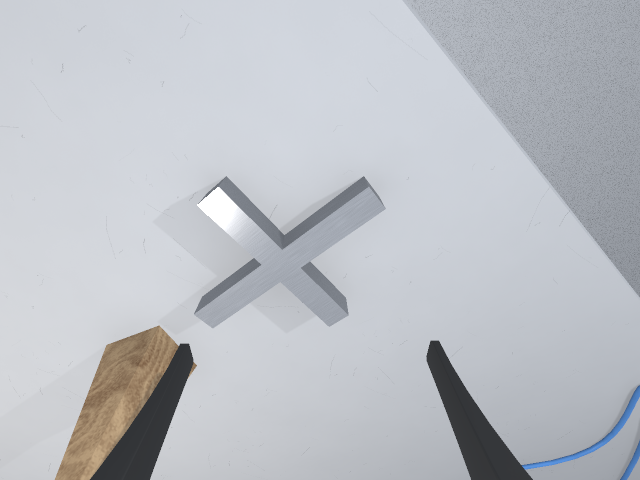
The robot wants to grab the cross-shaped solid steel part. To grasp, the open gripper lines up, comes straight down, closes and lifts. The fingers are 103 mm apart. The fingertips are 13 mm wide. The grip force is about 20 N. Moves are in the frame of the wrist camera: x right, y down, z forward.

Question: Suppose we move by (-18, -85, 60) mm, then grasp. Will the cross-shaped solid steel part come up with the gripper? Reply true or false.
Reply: false

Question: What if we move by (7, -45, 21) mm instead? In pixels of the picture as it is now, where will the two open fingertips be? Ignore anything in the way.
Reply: (222, 246) and (426, 246)

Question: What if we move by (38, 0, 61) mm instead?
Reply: (292, 317) and (454, 315)
